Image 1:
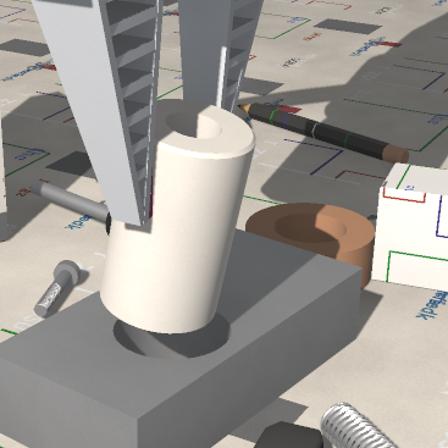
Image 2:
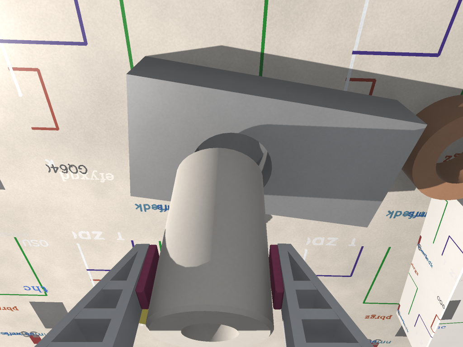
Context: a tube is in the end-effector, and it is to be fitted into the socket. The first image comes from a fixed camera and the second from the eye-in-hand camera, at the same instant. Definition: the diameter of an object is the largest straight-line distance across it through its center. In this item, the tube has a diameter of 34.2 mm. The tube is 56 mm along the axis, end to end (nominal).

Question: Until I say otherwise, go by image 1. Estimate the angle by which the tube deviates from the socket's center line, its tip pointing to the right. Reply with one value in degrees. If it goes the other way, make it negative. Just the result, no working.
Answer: -10
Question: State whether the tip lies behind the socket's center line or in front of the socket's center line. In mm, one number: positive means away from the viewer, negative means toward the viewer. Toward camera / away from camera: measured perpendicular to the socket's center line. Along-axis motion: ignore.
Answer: -2.8
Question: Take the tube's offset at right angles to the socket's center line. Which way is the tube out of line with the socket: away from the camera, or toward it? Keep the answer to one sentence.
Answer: It is out of line toward the camera.
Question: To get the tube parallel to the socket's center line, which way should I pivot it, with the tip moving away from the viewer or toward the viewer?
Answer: Toward
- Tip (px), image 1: [158, 298]
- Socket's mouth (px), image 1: [172, 329]
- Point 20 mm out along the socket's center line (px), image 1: [172, 268]
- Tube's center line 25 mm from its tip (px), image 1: [173, 224]
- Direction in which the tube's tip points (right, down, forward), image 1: [-0.17, 0.83, 0.54]
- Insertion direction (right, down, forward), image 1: [0.00, 0.89, 0.46]
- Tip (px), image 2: [219, 180]
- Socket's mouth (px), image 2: [231, 169]
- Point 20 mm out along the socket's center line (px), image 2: [230, 198]
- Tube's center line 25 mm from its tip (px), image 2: [216, 234]
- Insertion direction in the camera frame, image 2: [0.01, -0.57, 0.82]
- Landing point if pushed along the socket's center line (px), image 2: [220, 164]
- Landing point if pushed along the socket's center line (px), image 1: [157, 334]
